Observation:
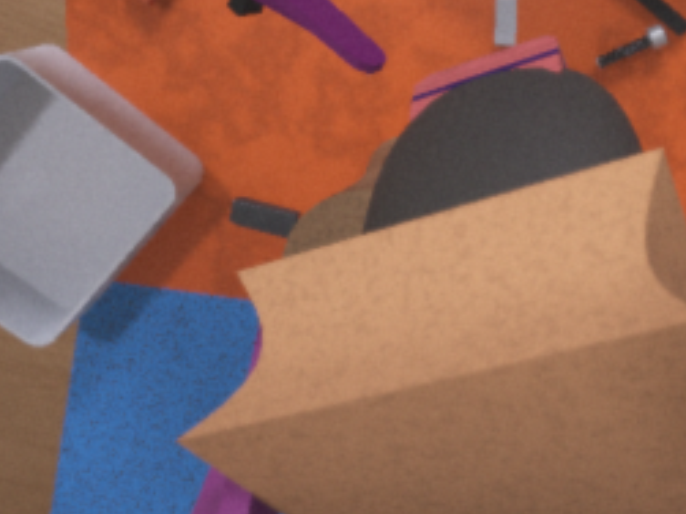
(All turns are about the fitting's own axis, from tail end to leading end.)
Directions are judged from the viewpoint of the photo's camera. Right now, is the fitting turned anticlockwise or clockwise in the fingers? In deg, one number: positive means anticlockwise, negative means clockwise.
22
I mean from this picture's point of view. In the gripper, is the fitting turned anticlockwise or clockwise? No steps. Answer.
anticlockwise
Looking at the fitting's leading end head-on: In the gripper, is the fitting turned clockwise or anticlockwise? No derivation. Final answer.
clockwise
